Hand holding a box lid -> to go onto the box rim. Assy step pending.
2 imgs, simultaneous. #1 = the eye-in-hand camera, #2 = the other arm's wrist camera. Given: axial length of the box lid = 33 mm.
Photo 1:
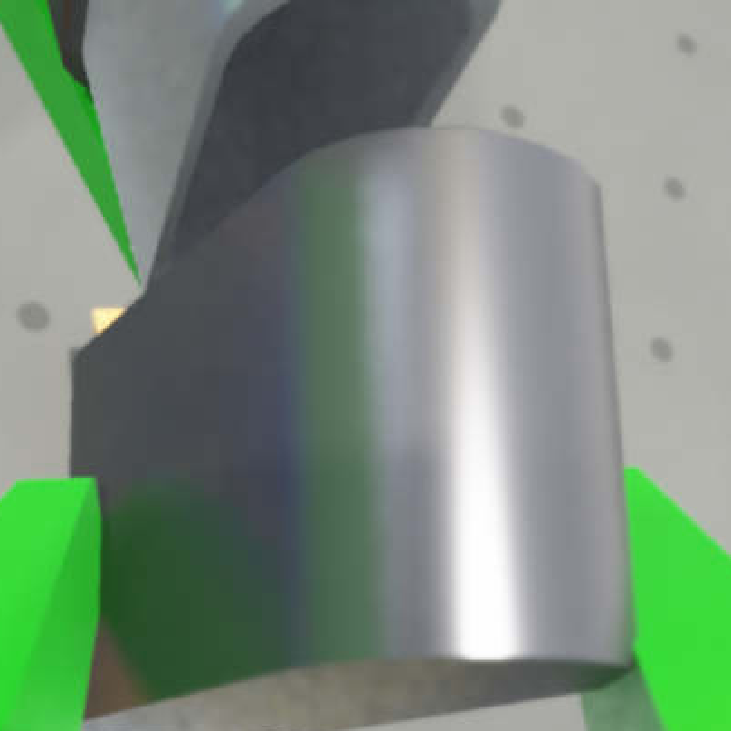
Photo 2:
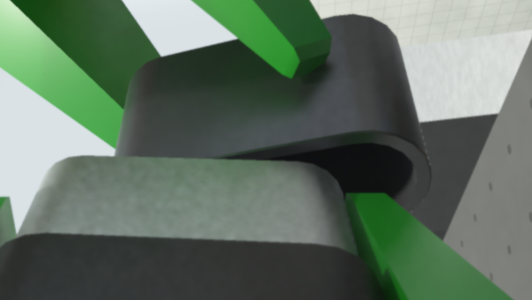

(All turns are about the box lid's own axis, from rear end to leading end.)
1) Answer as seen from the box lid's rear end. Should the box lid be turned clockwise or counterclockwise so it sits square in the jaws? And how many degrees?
counterclockwise, 32°
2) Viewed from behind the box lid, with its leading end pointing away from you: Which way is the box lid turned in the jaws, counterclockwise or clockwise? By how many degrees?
clockwise, 32°
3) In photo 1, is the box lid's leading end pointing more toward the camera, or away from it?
away
